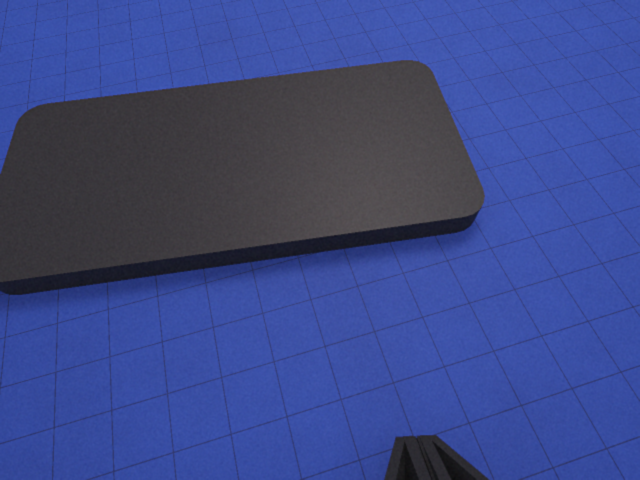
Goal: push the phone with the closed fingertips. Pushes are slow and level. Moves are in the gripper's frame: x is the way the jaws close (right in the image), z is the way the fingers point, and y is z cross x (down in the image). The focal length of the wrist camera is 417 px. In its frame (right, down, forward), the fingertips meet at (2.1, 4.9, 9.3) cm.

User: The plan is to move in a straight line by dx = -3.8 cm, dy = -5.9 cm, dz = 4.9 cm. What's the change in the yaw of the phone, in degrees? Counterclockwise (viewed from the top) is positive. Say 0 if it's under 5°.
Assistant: 0
